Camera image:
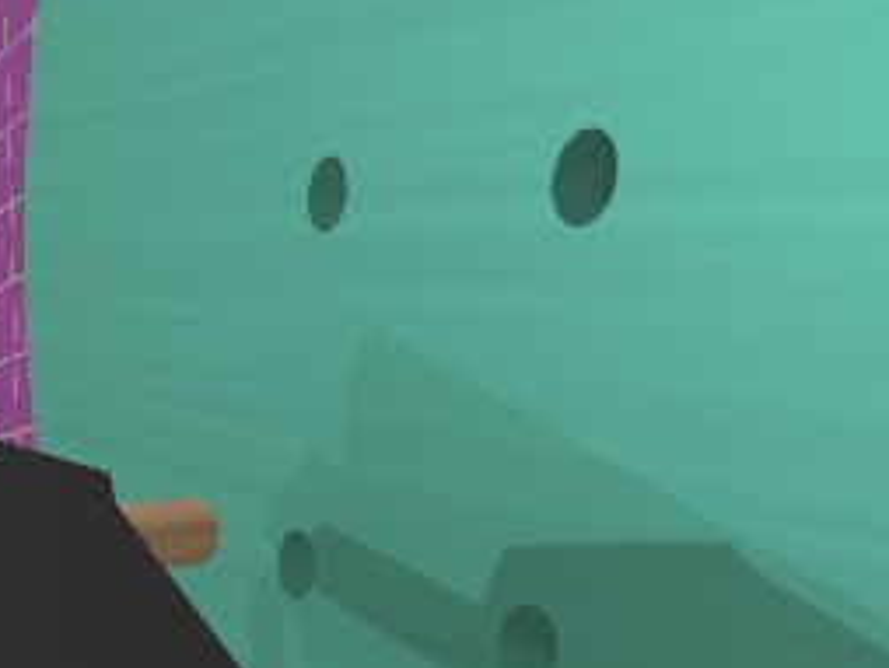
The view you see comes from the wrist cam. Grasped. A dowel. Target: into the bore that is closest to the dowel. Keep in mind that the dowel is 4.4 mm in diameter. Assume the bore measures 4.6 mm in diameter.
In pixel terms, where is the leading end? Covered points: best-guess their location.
[196, 532]
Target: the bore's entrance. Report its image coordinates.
[296, 564]
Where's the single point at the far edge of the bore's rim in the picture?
[278, 565]
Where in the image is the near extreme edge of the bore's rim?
[314, 564]
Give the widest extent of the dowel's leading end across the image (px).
67 px
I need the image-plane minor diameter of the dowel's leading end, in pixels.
50 px
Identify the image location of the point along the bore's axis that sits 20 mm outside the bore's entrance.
[3, 576]
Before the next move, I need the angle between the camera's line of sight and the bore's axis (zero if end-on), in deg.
60 degrees
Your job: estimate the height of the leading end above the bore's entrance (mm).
6 mm
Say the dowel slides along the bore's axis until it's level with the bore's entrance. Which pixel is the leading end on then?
[280, 529]
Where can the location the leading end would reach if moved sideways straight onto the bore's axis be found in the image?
[211, 568]
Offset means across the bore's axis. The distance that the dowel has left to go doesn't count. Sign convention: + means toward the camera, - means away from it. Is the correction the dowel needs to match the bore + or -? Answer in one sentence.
The correction is +.
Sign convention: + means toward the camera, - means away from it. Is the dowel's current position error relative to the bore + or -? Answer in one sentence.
The error is -.
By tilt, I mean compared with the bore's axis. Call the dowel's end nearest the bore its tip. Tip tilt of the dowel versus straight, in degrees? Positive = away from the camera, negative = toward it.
+20°
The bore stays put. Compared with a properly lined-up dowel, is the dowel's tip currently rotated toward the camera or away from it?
The tip is rotated 20° away from the camera.
